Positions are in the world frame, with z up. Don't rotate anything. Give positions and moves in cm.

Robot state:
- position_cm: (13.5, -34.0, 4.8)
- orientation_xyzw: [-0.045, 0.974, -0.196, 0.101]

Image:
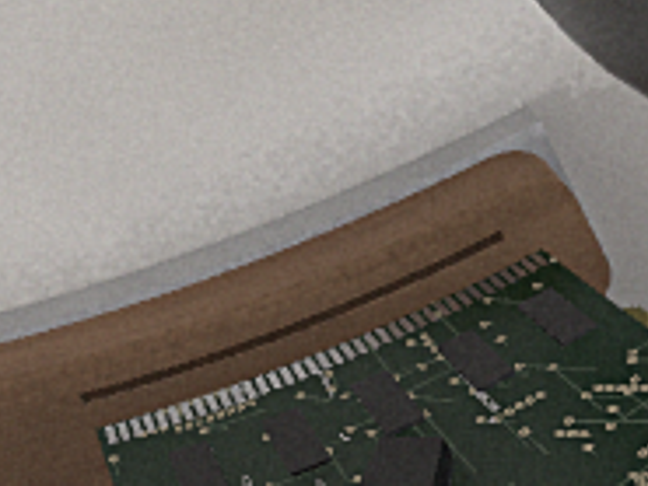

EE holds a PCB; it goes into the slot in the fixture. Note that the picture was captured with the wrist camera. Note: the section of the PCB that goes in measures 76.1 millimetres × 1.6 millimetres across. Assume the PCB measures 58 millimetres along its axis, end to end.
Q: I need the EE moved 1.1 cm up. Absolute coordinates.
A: (13.5, -34.0, 5.9)

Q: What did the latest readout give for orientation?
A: [-0.045, 0.974, -0.196, 0.101]
